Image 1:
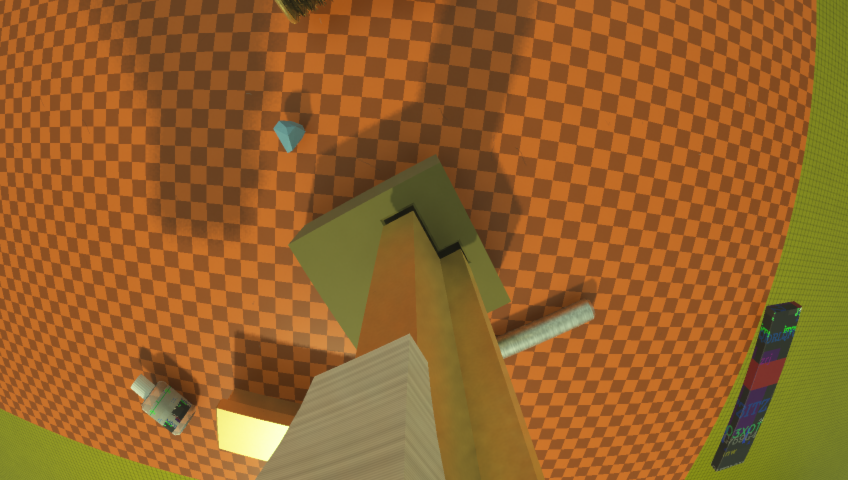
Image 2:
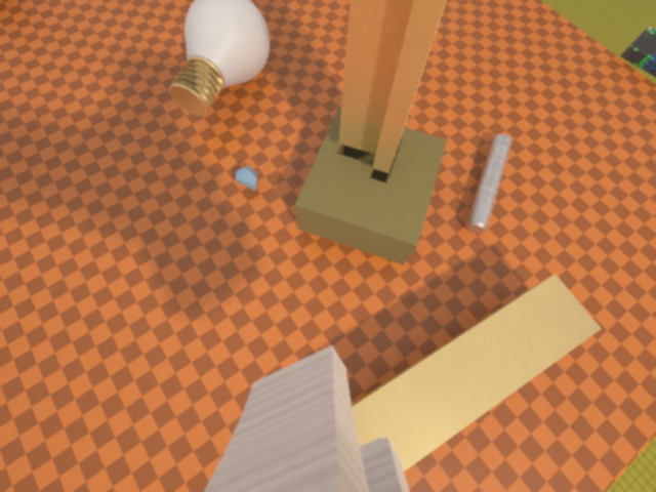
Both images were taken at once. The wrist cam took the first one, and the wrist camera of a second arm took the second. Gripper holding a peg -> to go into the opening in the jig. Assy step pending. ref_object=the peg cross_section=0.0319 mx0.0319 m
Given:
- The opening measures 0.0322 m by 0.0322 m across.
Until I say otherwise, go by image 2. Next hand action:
It's lined up and straight, so push it straight in.
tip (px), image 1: x=417, y=251
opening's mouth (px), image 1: x=416, y=246
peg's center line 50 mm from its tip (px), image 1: x=420, y=306
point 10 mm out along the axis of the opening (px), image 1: x=417, y=254
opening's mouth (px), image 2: x=367, y=151
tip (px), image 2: x=369, y=143
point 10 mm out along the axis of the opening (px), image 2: x=369, y=140
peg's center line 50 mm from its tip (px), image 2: x=384, y=69
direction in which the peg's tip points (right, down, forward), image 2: [-0.02, 0.37, 0.93]
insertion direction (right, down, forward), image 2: [-0.02, 0.37, 0.93]
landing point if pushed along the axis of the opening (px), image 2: x=367, y=151
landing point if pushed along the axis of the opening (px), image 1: x=417, y=246

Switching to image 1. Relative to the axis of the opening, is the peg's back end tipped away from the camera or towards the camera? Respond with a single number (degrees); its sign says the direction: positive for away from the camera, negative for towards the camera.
0
